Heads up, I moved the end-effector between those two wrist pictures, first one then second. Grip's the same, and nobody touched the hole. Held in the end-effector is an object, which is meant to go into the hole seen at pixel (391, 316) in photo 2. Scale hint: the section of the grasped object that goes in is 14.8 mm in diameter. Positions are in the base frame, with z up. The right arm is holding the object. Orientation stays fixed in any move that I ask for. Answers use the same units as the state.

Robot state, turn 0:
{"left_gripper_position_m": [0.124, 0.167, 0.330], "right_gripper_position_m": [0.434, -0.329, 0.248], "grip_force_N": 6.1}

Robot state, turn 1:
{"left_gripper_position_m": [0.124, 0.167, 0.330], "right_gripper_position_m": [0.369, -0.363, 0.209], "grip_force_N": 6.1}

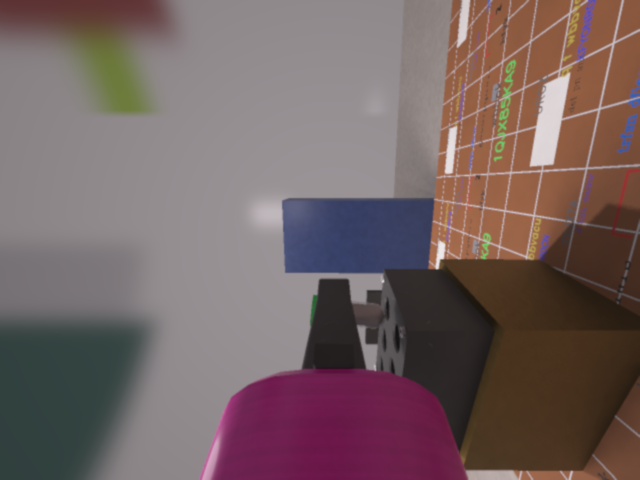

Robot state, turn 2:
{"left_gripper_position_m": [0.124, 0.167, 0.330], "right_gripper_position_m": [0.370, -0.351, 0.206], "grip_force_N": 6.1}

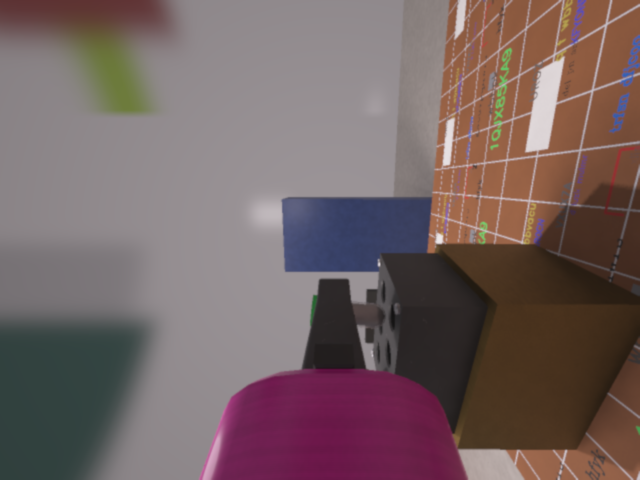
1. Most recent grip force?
6.1 N
